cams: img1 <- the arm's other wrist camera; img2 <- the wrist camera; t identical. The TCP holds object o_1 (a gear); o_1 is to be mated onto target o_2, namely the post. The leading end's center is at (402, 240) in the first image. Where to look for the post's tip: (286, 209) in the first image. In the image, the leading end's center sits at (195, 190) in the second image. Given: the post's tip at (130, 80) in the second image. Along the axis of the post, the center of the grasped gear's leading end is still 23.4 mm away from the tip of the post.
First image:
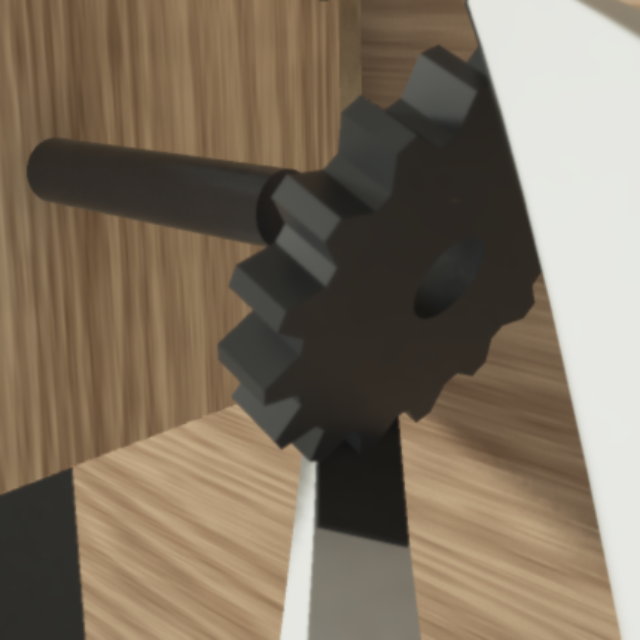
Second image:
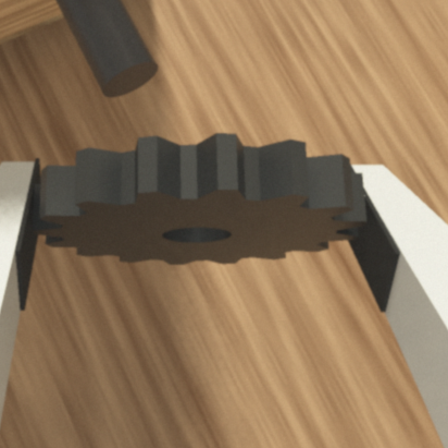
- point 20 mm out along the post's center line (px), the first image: (405, 230)
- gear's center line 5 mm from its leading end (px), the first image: (434, 265)
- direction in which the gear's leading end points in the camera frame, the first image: [-0.66, -0.55, 0.51]
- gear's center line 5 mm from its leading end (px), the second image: (196, 220)
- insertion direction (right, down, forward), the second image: [-0.44, -0.87, 0.22]
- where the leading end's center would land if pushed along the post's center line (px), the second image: (131, 67)
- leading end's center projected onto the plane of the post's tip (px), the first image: (259, 214)
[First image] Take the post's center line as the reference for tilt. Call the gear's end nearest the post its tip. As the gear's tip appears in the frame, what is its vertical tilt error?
Tip tilted up
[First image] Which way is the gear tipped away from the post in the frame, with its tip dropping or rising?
rising
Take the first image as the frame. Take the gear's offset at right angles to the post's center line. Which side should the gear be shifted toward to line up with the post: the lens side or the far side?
the far side
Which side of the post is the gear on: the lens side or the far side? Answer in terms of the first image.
the lens side
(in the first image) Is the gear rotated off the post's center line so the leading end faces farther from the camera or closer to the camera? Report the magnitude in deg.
closer, 7°
